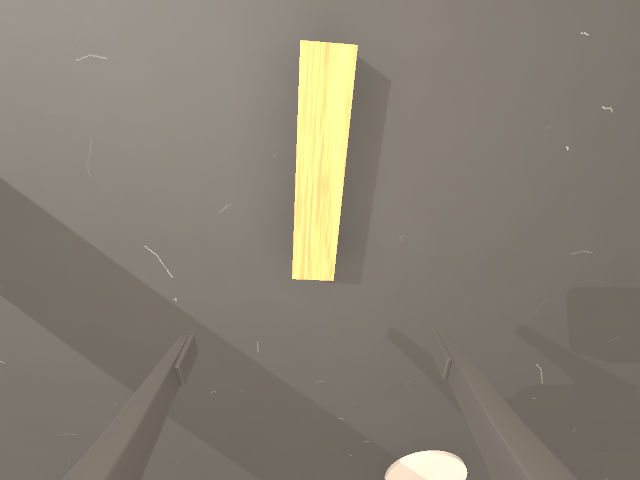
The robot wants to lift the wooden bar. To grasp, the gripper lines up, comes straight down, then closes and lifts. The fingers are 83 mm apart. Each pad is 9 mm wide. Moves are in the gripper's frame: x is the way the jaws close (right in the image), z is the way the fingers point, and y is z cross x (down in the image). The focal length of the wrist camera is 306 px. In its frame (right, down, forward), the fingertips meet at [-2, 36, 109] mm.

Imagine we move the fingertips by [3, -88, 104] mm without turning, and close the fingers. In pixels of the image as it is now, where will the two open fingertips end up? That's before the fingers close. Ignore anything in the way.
[238, 76] and [392, 76]

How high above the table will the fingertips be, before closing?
6 mm

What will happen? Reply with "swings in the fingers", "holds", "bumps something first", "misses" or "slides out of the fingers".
holds
